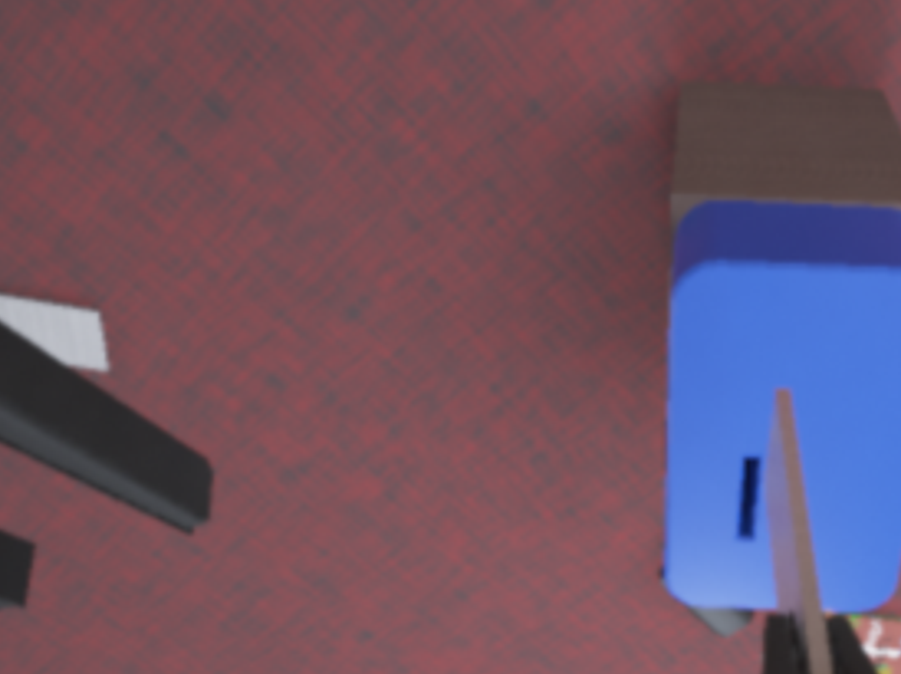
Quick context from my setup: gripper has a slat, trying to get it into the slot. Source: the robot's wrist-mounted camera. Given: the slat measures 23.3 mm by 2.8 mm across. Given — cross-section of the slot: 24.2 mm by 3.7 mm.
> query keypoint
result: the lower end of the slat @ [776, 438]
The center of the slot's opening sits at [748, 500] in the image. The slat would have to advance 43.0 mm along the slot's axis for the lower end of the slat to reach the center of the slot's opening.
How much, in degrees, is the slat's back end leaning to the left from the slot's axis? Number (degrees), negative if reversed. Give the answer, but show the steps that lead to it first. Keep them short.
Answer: Tip at [776, 438]
30 mm back along its center line: [790, 553]
If it were straight, that would be at [785, 534]
The difference has a component of 4.7 px to the right
At about 6.06 px/mm, that's 4.7 / 6.06 = 0.8 mm
Its back end leans asin(0.8 / 30) = 2° that way, so its tip points to the left
Final answer: -2
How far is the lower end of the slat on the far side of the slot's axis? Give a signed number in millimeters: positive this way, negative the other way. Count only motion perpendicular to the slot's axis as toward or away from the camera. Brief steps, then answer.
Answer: Tip at [776, 438], slot at [748, 500]
Gap along the axis ≈ 43.0 mm
Pushed straight in, it lands at [767, 334]
Its miss has a component of 163.1 px nearer to the camera
Scale that way ≈ 3.76 px/mm
Offset = 163.1 / 3.76 = 43.4 mm
Final answer: -43.4
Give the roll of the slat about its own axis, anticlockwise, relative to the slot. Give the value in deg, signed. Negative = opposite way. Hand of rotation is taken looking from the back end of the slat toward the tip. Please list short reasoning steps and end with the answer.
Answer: Across its tip, its midline runs from [768, 438] to [784, 438]
Matched to the slot, that would run from [768, 438] to [784, 438]
So it's rolled about 0°
Final answer: 0
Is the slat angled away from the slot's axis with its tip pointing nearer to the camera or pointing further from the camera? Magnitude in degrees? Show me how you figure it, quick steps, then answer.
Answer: Tip at [776, 438]
30 mm back along its center line: [790, 553]
If it were straight, that would be at [785, 534]
The difference has a component of 20.5 px further from the camera
At about 4.8 px/mm, that's 20.5 / 4.8 = 4.3 mm
Its back end leans asin(4.3 / 30) = 8° that way, so its tip points nearer to the camera
Final answer: nearer, 8°
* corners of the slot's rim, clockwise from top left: [744, 457], [759, 458], [752, 540], [737, 539]
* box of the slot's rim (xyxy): [737, 457, 759, 540]
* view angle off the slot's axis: 35°
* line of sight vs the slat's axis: 40°
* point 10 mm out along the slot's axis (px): [749, 524]
